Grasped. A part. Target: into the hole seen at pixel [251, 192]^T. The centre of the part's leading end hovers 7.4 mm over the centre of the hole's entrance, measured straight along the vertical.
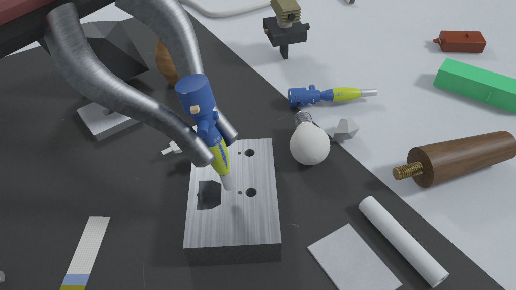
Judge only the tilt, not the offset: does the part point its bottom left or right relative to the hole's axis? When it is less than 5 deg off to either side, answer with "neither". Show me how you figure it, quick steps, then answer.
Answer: Bottom at (229,187)
50 mm back along its center line: (201,112)
If it were straight, that would be at (219,117)
The difference has a component of 17.7 px left
At about 2.29 px/mm, that's 17.7 / 2.29 = 7.7 mm
Its top leans asin(7.7 / 50) = 9° that way, so its bottom points right
Answer: right

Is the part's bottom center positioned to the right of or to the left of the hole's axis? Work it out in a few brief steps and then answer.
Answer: Bottom at (229,187), hole at (251,192)
Gap along the axis ≈ 7.4 mm
Pushed straight in, it lands at (230,195)
Its miss has a component of 20.6 px left
Scale that way ≈ 1.83 px/mm
Offset = 20.6 / 1.83 = 11.3 mm
Answer: left

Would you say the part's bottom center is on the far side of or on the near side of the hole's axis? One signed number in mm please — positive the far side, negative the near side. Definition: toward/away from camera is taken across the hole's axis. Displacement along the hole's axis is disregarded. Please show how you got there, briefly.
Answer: Bottom at (229,187), hole at (251,192)
Gap along the axis ≈ 7.4 mm
Pushed straight in, it lands at (230,195)
Its miss has a component of 0.7 px to the near side
Scale that way ≈ 1.49 px/mm
Offset = 0.7 / 1.49 = 0.5 mm
Answer: -0.5

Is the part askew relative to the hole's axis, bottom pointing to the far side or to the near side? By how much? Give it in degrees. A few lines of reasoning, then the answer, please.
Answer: Bottom at (229,187)
50 mm back along its center line: (201,112)
If it were straight, that would be at (219,117)
The difference has a component of 8.7 px to the far side
At about 1.52 px/mm, that's 8.7 / 1.52 = 5.7 mm
Its top leans asin(5.7 / 50) = 7° that way, so its bottom points to the near side
Answer: 7 deg to the near side

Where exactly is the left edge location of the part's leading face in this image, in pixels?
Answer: (224,188)

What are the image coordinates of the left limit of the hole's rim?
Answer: (245,192)

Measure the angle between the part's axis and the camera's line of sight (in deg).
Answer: 45

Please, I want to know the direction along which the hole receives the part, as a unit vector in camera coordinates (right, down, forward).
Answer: [0.03, 0.69, 0.73]
